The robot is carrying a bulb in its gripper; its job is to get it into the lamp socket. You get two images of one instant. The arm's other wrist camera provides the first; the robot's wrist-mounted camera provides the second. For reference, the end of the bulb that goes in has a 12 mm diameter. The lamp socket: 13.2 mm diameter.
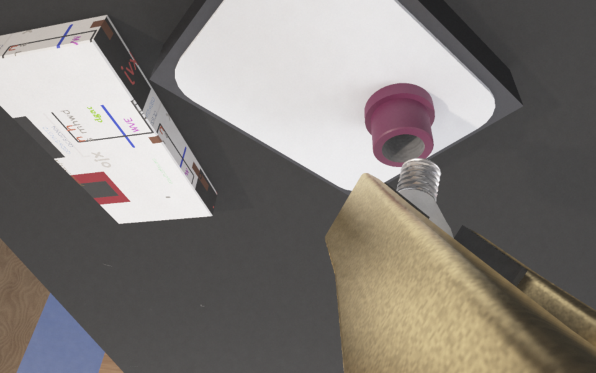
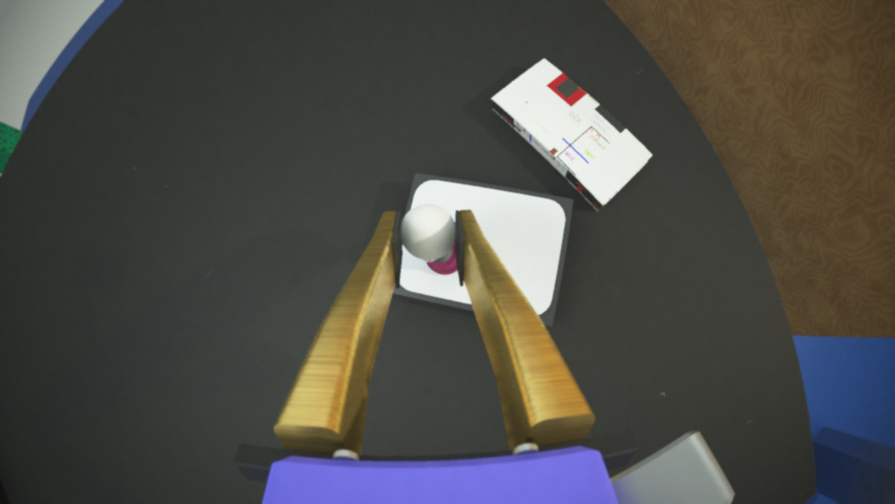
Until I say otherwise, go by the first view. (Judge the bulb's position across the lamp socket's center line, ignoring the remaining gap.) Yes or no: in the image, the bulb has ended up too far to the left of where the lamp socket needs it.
No

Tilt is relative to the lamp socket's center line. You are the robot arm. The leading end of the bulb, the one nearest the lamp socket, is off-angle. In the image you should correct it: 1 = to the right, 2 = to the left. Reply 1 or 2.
2

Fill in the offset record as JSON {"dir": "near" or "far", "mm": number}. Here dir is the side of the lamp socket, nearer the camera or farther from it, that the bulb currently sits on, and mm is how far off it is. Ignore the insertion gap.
{"dir": "far", "mm": 2.2}

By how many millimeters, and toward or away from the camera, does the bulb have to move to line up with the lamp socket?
2.2 mm toward the camera.

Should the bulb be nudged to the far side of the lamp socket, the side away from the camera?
No
